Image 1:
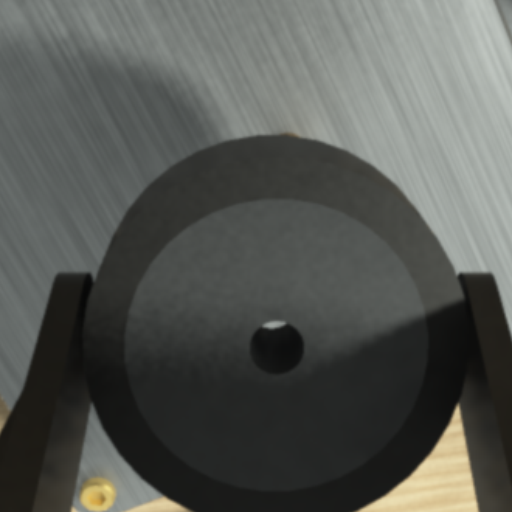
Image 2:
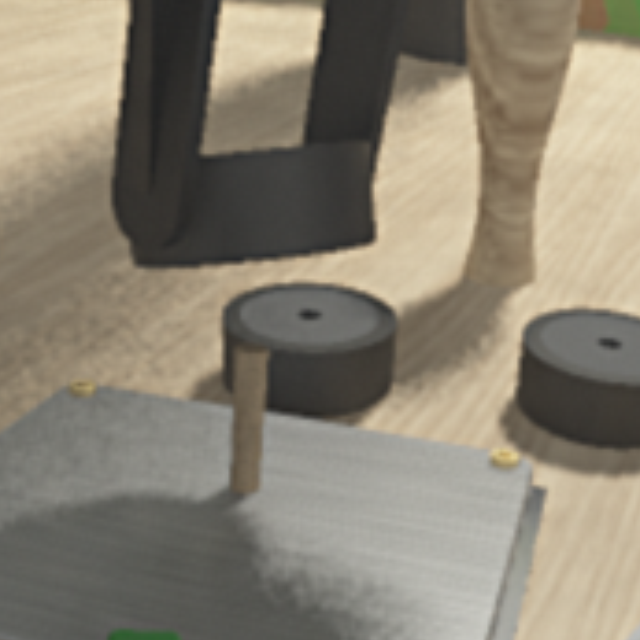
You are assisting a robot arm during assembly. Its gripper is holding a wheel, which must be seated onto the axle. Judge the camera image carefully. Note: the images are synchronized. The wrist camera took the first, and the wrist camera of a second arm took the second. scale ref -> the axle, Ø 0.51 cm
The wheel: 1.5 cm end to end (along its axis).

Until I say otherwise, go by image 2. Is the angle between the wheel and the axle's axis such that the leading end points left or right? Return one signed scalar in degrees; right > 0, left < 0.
9

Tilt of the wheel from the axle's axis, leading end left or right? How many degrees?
right, 9 degrees

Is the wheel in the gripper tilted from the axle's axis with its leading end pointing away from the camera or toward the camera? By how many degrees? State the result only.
toward, 10 degrees

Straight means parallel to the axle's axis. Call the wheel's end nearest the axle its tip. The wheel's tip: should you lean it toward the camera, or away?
away

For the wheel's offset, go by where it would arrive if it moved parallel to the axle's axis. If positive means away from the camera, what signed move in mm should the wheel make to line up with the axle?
+2.7 mm

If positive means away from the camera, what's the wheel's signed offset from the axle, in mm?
-2.7 mm

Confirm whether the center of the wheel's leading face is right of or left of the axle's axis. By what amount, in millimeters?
left, 0.2 mm

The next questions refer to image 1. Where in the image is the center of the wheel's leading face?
[271, 304]

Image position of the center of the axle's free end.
[289, 226]

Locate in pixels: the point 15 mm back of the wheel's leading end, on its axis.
[276, 346]

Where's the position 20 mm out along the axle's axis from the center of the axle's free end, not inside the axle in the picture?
[291, 309]

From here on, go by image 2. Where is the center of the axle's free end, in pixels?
[251, 348]

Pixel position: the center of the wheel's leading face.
[254, 254]

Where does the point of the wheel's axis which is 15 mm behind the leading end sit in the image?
[244, 156]

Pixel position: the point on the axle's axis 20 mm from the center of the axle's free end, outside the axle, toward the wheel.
[257, 224]

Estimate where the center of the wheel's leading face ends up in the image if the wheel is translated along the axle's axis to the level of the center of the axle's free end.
[250, 353]

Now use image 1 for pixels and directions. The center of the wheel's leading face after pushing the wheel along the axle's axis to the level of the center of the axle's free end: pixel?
[272, 239]
